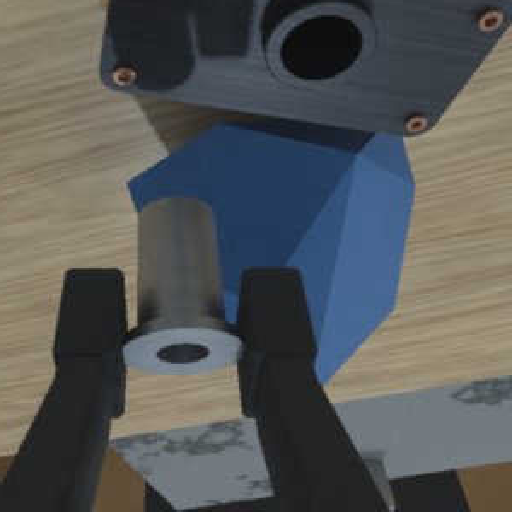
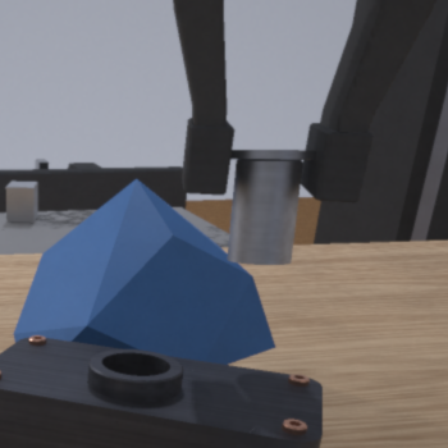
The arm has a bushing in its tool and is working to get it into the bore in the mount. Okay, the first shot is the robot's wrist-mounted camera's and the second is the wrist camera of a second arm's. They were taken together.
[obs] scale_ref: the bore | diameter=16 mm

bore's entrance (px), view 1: (321, 49)
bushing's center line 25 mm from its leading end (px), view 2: (269, 156)
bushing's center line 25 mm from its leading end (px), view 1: (182, 345)
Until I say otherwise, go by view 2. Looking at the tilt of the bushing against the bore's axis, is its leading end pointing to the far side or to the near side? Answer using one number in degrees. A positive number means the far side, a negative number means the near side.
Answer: -3
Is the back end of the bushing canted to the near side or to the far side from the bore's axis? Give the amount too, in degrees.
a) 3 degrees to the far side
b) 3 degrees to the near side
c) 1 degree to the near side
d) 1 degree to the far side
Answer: a
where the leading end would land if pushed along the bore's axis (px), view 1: (174, 142)
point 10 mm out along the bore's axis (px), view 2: (139, 322)
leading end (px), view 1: (176, 218)
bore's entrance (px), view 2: (135, 363)
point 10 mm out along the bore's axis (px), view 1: (331, 82)
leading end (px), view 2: (258, 260)
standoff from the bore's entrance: 21 mm
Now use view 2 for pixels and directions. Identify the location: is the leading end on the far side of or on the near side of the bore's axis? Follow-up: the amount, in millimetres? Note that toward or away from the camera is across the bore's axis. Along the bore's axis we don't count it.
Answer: far side, 29 mm
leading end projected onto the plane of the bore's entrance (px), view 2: (247, 339)
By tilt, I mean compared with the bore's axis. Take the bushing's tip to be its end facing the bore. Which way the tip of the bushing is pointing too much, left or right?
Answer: It points too much to the right.
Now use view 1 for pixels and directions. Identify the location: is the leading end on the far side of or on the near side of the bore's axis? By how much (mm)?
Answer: far side, 21 mm
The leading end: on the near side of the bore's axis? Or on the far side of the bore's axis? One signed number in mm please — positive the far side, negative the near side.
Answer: 21
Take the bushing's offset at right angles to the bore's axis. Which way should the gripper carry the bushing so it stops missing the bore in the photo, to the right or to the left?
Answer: It should carry it to the right.
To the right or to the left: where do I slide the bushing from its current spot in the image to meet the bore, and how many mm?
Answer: To the right, 33 mm
